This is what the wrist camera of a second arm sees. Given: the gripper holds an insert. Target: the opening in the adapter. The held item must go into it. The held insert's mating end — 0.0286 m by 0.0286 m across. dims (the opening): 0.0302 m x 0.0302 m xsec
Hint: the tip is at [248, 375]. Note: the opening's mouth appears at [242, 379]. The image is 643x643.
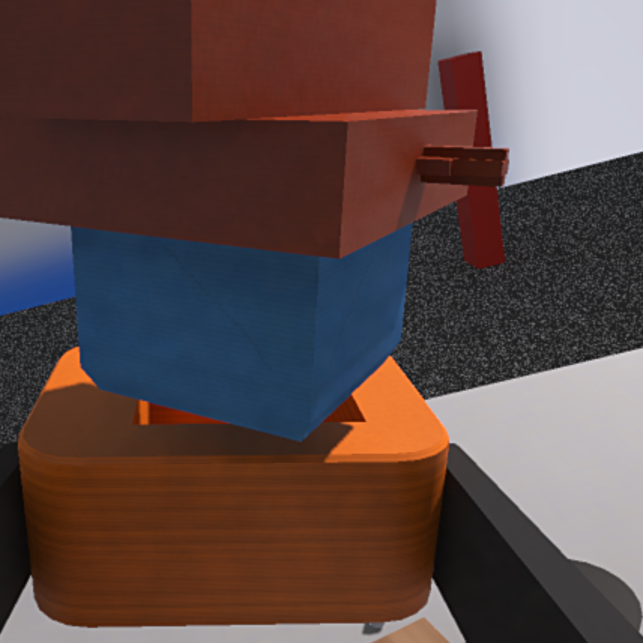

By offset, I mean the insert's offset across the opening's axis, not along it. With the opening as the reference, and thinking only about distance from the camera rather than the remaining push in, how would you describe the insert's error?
Closer to the camera than the target
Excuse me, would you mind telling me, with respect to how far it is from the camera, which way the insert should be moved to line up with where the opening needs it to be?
Farther from the camera
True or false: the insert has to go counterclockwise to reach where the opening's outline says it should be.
True.
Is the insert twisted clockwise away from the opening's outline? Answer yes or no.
Yes
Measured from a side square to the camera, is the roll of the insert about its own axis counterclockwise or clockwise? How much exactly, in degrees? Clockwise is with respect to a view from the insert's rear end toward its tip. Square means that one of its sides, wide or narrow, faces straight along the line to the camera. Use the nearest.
Clockwise, 28°
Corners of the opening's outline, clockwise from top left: [147, 347], [326, 346], [366, 422], [132, 424]
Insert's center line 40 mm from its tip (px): [256, 16]
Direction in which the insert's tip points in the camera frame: [0.00, 0.94, 0.35]
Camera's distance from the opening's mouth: 10.6 cm
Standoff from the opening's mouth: 7 mm
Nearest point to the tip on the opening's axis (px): [243, 333]
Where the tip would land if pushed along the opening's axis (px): [247, 429]
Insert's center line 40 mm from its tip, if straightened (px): [254, 16]
